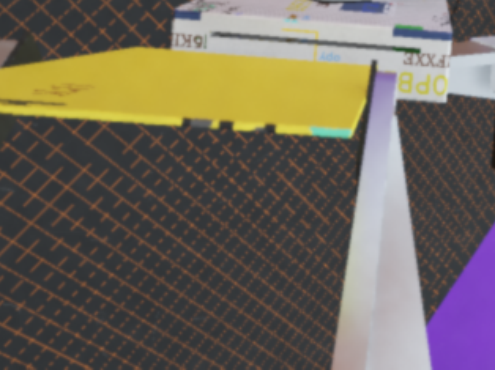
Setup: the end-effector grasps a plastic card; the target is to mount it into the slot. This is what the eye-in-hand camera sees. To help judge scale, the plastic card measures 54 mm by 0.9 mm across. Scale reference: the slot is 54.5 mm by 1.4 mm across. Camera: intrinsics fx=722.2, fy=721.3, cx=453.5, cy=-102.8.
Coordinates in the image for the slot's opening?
x=315, y=42
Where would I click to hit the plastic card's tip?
x=259, y=58
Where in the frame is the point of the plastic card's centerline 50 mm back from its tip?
x=196, y=81
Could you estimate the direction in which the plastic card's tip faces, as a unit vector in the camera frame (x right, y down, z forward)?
[-0.07, 0.15, 0.99]
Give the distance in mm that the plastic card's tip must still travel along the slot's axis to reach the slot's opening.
Unclear from nearly end-on: probably 14 to 34 mm. A side view would help.
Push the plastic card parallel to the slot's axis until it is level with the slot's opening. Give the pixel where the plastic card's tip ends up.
x=279, y=37
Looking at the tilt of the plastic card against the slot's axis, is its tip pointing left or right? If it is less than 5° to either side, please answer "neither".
neither
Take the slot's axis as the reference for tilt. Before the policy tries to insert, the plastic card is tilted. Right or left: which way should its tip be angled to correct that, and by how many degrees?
Right, 2 degrees
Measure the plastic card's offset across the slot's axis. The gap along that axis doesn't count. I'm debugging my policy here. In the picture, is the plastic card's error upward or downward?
Upward
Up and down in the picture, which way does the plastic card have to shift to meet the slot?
Down
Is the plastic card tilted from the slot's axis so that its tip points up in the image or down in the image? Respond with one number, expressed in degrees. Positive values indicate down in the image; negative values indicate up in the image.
9
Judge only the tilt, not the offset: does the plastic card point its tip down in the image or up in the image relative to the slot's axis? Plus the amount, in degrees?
down, 9°
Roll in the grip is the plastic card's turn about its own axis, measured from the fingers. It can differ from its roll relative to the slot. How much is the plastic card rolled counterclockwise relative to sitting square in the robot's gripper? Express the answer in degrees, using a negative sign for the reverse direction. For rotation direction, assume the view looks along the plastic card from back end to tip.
0
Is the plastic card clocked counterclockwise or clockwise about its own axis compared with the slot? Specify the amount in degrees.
0°
